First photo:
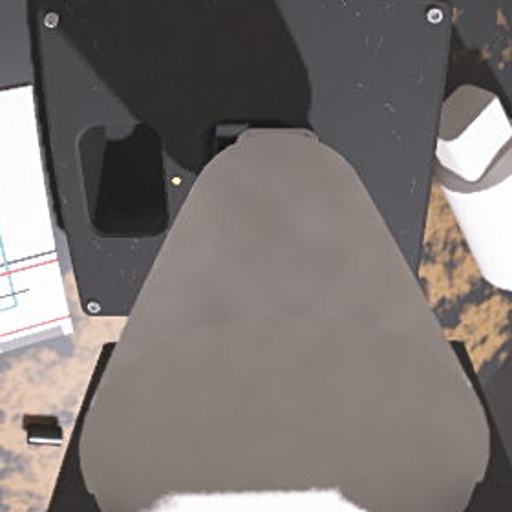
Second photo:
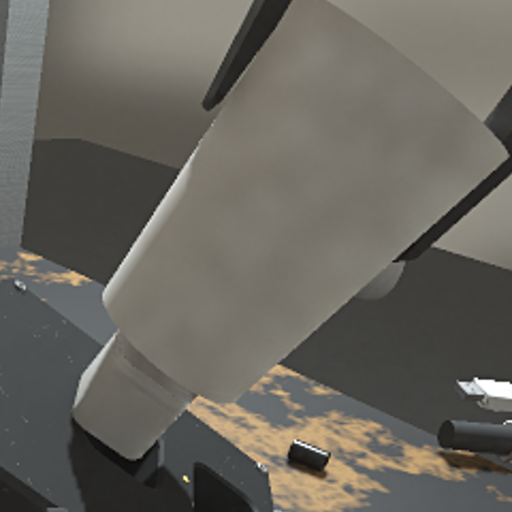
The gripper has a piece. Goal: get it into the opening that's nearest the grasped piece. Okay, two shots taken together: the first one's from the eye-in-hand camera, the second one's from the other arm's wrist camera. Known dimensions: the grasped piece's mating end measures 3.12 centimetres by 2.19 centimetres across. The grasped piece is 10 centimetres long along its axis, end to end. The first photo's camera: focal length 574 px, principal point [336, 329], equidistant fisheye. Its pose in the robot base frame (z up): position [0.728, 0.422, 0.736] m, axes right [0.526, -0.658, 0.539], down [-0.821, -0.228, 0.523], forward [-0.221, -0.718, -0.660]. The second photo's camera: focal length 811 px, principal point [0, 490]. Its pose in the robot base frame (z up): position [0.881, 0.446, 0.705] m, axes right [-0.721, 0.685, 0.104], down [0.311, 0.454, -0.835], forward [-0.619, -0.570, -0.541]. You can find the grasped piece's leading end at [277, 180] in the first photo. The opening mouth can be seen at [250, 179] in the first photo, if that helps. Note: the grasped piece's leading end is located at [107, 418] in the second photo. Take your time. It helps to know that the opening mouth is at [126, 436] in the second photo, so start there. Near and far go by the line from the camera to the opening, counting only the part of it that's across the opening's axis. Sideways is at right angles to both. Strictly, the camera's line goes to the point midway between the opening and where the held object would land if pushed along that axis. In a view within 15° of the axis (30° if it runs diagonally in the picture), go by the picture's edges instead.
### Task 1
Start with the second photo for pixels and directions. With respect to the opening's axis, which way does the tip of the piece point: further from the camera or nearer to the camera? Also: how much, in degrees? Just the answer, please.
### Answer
Nearer, 1 degree
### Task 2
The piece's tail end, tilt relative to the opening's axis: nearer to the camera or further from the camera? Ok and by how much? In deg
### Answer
Further, 1 degree
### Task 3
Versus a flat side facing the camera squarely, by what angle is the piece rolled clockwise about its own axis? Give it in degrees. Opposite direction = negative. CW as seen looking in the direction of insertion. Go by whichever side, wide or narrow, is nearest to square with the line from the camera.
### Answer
-13
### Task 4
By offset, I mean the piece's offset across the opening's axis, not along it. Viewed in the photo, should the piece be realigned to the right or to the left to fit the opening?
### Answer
Right
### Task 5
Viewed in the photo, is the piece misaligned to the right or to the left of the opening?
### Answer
Left
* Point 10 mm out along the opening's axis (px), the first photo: [248, 193]
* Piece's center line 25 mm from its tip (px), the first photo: [278, 223]
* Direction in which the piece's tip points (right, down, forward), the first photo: [-0.09, -0.62, 0.78]
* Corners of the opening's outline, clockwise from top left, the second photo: [97, 386], [162, 434], [158, 493], [84, 439]
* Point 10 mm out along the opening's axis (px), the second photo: [150, 411]
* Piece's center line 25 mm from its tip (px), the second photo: [167, 347]
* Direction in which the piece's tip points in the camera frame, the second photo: [-0.54, 0.67, 0.51]
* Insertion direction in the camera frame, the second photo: [-0.55, 0.64, 0.53]
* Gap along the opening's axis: 1.1 mm
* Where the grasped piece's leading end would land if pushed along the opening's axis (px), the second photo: [104, 420]
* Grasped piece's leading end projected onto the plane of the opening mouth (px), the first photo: [277, 179]
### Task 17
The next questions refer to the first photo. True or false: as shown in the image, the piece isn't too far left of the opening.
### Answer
True
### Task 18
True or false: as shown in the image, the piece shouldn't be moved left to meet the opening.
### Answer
False
